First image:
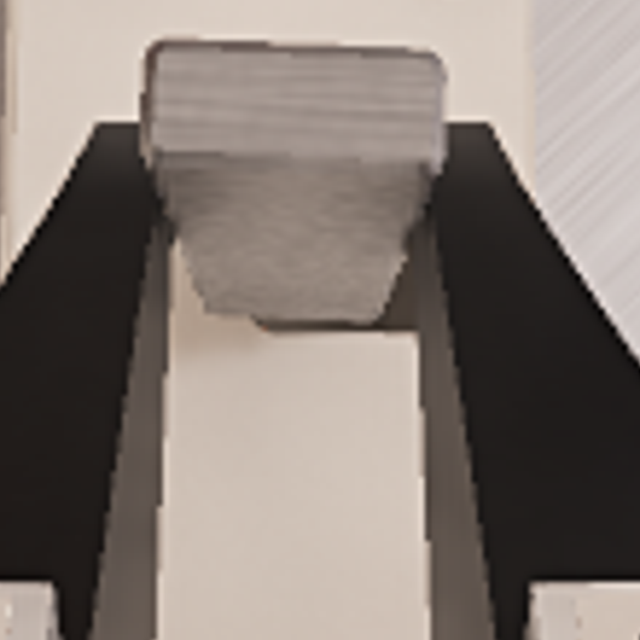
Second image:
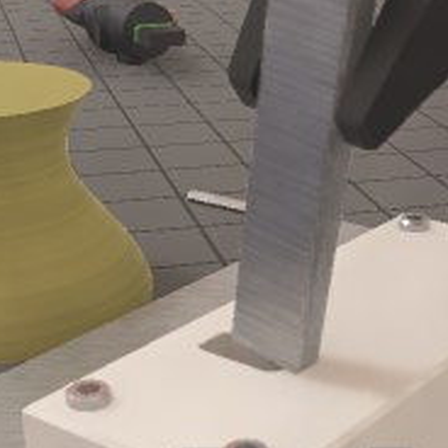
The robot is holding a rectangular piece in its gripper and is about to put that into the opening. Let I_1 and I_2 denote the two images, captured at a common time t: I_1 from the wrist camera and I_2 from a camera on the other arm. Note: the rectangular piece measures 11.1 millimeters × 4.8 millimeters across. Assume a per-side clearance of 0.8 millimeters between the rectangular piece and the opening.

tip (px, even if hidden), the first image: (293, 280)
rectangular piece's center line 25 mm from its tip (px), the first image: (293, 219)
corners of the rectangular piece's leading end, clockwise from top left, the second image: (233, 341), (252, 332), (314, 364), (295, 374)
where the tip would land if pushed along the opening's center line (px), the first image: (291, 282)
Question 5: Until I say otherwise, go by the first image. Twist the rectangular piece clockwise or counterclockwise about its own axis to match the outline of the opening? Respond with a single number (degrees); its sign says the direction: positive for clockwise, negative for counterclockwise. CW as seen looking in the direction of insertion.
-2
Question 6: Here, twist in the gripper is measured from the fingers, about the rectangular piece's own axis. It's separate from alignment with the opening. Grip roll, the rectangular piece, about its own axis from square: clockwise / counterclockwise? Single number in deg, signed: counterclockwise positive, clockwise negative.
-2
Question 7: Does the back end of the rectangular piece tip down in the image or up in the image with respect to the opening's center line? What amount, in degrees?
0 degrees
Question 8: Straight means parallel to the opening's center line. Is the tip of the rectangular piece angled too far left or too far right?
Too far right
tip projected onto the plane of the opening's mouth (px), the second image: (273, 358)
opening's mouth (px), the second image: (248, 351)
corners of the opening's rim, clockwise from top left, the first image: (250, 228), (450, 232), (451, 333), (250, 330)
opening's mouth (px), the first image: (351, 281)
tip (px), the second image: (273, 352)
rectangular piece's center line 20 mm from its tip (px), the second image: (293, 205)
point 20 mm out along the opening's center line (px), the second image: (247, 199)
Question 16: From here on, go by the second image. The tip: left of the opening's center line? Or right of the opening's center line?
right
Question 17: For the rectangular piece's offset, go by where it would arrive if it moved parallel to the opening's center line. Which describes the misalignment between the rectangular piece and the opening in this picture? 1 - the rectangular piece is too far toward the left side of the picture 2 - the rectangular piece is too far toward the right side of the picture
2
